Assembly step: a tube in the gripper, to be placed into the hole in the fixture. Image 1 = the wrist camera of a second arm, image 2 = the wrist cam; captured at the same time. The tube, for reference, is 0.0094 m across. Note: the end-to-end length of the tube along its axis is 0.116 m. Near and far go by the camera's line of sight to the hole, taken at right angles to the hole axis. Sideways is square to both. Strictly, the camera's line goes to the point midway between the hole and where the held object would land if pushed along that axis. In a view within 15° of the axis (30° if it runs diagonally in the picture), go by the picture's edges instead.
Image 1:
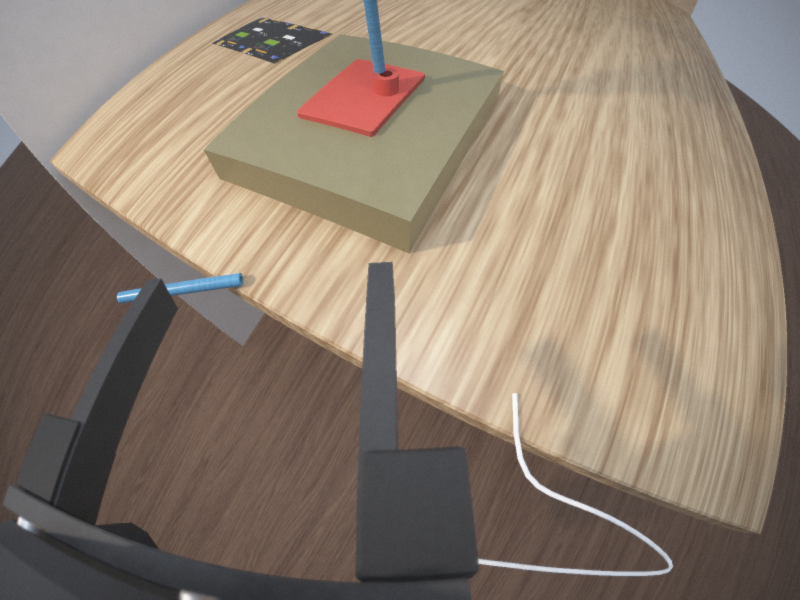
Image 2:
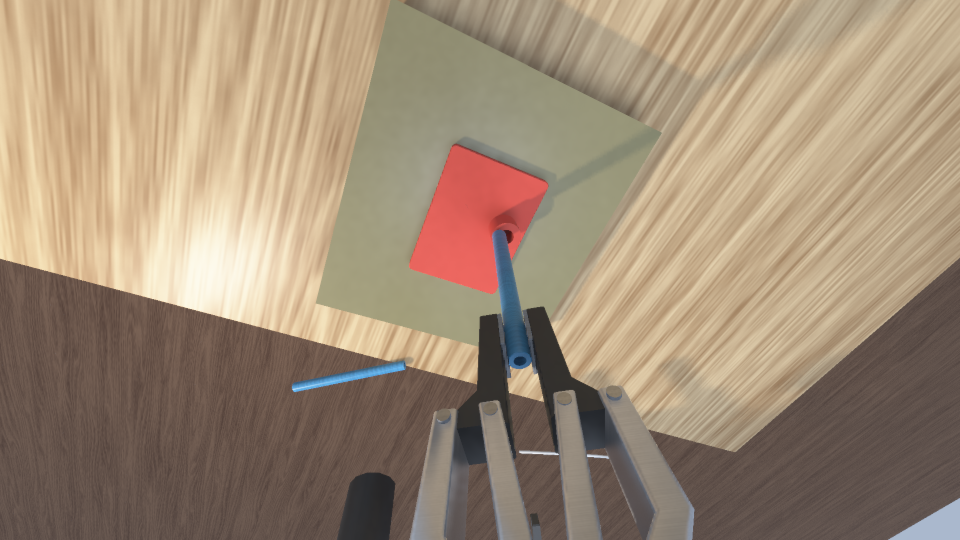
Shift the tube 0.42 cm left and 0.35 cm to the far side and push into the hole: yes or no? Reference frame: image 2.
No. That move goes the wrong way. Swing the tube's rear end 4° right, pivoting on its tip. Move the tube 0.42 cm right and 0.35 cm to the far side. Then push it straight in.
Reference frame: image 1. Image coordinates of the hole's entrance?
(386, 73)
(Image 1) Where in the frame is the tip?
(379, 70)
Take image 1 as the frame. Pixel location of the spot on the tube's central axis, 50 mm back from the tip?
(372, 16)
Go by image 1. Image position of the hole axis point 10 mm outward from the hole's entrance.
(385, 63)
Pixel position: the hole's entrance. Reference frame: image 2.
(506, 237)
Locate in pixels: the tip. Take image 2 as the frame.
(499, 236)
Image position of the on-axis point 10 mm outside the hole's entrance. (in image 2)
(508, 243)
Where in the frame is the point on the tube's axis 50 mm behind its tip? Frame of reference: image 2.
(505, 274)
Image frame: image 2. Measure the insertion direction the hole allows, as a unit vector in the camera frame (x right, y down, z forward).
[-0.08, -0.47, 0.88]
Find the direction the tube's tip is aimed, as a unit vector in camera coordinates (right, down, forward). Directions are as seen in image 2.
[-0.02, -0.50, 0.86]
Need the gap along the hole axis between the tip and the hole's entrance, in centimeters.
0.20 cm
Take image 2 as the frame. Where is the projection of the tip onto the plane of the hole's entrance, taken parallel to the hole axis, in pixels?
(498, 234)
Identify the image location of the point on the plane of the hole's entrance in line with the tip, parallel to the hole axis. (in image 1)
(379, 72)
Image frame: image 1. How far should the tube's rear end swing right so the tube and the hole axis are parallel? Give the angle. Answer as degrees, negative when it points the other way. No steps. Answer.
4
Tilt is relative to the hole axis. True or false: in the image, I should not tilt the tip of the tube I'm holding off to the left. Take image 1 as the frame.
False
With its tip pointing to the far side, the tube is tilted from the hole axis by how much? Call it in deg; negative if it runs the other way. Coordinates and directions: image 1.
1
